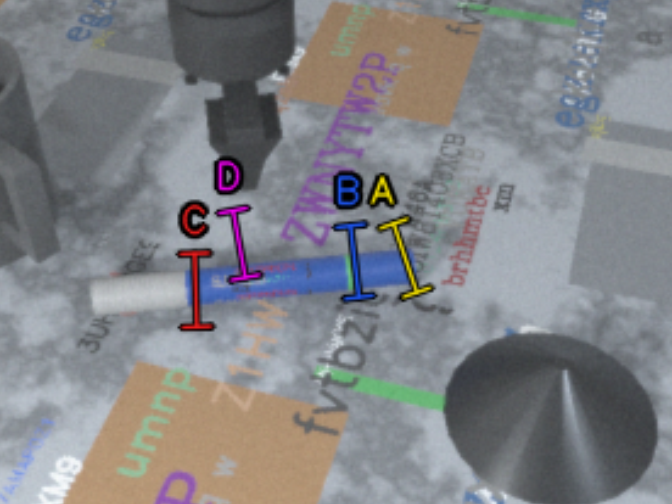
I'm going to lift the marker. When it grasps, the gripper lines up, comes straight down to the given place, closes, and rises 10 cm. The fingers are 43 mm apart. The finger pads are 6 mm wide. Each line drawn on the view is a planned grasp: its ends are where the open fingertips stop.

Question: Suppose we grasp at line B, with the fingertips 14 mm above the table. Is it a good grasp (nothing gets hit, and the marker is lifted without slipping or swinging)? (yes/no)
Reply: no
